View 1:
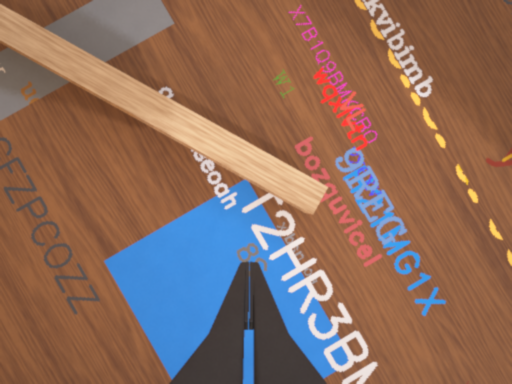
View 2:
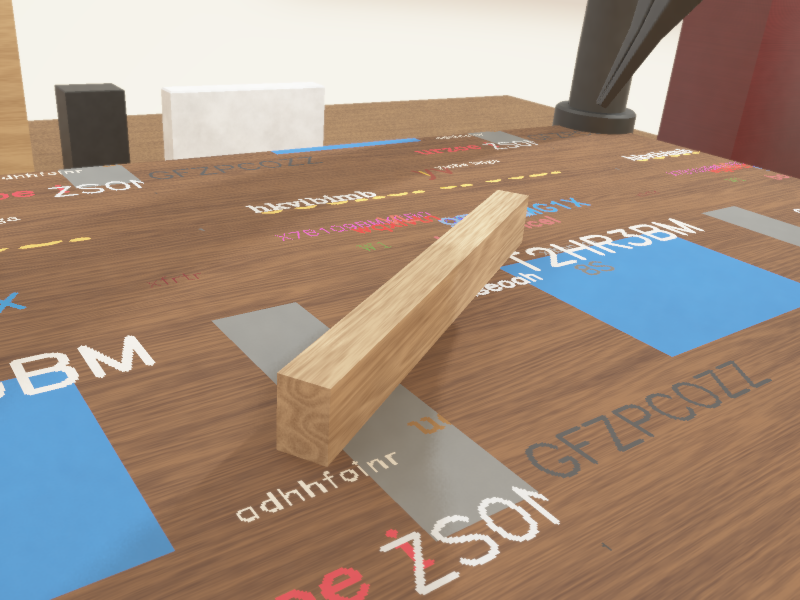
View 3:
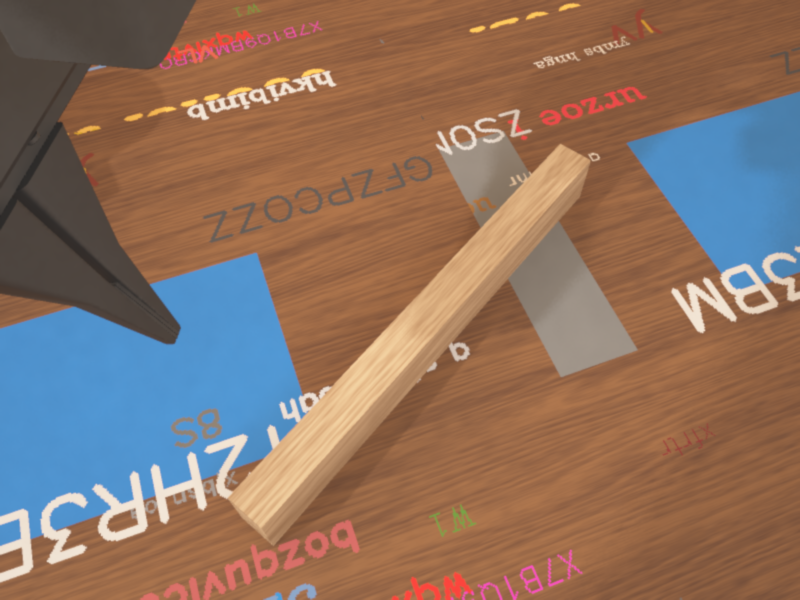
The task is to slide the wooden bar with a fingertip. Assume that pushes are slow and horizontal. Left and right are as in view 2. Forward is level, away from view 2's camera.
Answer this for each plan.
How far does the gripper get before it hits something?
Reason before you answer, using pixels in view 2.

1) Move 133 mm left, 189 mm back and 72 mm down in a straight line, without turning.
Path of the gripper's tip: (600, 105) to (310, 393)
Height above the table: 94 mm to 22 mm
After 209 mm, a finger hits the wooden bar at (372, 337).
Answer: About 209 mm
